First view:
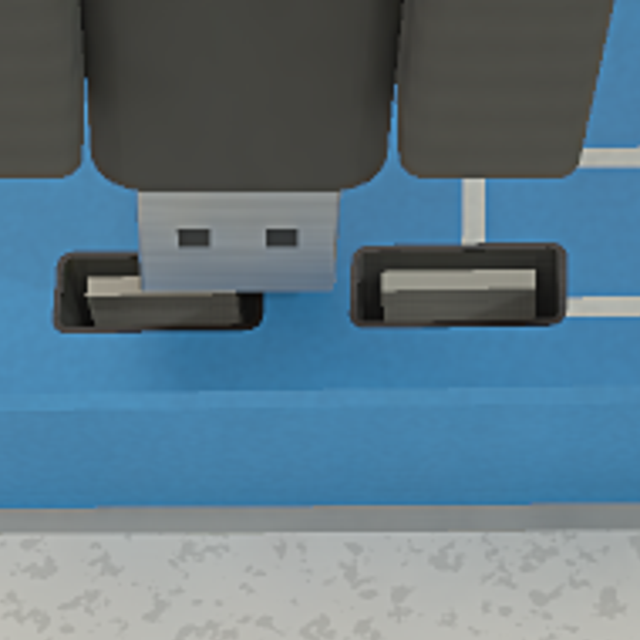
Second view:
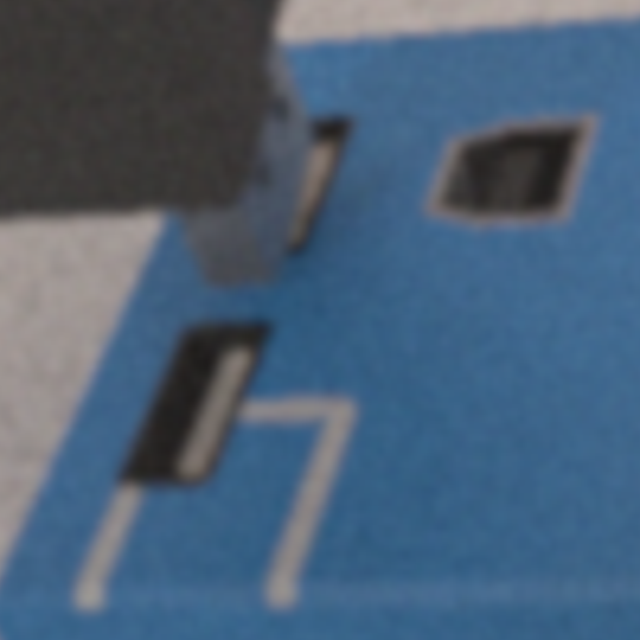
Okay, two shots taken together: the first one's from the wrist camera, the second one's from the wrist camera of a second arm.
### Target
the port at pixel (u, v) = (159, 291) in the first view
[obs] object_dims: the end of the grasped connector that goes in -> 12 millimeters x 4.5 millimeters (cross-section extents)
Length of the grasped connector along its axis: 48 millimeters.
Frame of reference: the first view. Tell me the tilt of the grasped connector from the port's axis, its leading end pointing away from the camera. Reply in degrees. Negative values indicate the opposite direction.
-2
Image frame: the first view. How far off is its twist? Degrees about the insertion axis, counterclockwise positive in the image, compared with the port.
+3
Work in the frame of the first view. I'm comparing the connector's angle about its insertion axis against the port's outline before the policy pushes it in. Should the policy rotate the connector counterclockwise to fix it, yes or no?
No.
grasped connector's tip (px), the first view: [236, 263]
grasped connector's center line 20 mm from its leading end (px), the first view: [240, 43]
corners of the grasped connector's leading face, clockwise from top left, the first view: [140, 233], [332, 233], [333, 293], [140, 294]
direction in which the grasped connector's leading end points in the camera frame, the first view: [0.00, 0.37, 0.93]
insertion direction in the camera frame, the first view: [0.11, 0.31, 0.94]
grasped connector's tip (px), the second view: [262, 213]
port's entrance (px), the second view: [287, 186]
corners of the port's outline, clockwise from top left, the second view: [277, 124], [352, 119], [298, 251], [219, 255]
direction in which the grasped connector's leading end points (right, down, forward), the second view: [0.21, 0.74, 0.64]
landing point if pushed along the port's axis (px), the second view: [272, 241]
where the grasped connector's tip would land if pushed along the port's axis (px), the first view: [240, 282]
